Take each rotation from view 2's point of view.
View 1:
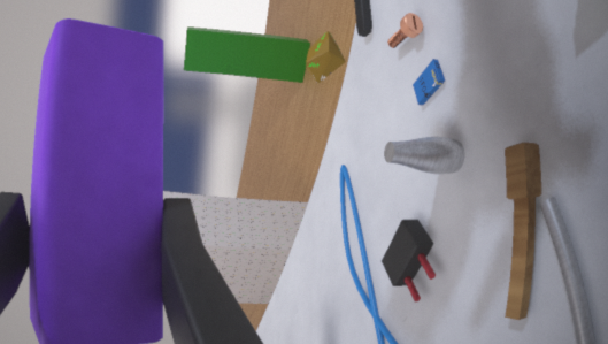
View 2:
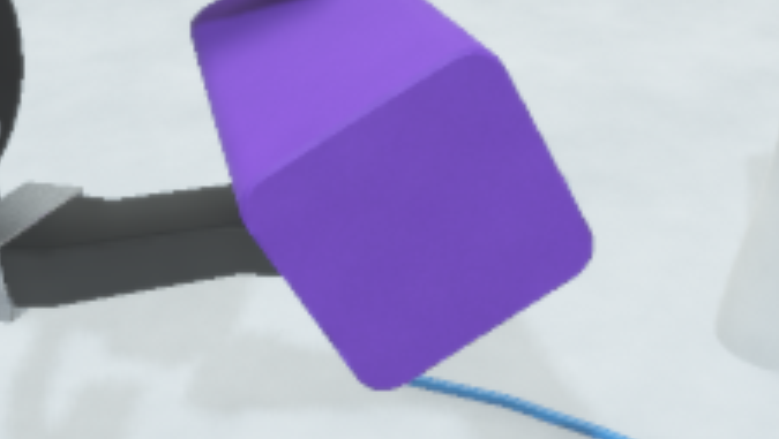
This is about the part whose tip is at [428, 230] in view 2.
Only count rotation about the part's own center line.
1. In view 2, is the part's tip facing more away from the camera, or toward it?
Toward

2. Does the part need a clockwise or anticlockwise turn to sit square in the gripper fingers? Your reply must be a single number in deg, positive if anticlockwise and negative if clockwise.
-26
